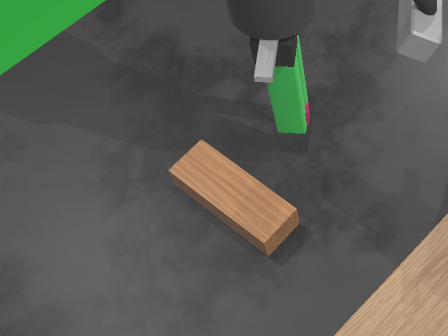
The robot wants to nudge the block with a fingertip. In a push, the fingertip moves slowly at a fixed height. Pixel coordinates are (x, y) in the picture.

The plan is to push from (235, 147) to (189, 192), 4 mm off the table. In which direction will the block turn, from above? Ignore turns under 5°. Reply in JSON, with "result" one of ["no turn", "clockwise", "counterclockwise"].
{"result": "counterclockwise"}
